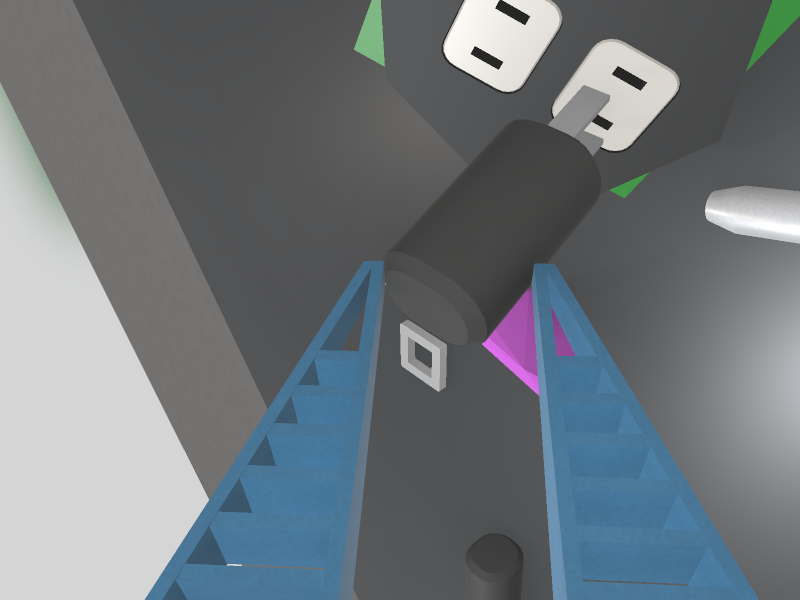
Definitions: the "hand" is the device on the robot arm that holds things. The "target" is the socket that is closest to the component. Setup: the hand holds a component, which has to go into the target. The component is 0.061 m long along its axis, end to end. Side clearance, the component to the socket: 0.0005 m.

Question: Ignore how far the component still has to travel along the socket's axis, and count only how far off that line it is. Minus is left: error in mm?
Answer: -2.8 mm

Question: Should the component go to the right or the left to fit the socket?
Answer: It should go to the right.

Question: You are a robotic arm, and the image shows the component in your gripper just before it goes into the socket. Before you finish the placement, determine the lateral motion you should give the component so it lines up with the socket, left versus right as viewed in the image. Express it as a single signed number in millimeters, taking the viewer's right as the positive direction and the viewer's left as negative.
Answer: +2.8 mm

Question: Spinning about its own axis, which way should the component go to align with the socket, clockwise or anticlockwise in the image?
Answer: It should go clockwise.

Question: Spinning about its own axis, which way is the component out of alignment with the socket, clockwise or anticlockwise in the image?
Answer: It's out anticlockwise.

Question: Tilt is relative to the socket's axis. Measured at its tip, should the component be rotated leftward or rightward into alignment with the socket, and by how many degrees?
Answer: Leftward, 19°

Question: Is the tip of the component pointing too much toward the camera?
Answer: Yes

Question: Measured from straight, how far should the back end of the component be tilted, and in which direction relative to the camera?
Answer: 9°, toward the camera

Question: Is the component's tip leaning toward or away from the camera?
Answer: It's leaning toward the camera.

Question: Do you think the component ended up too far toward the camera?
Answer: No

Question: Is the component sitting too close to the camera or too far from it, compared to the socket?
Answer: Too far

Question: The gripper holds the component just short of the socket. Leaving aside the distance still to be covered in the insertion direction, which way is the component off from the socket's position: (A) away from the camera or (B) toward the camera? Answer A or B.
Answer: A
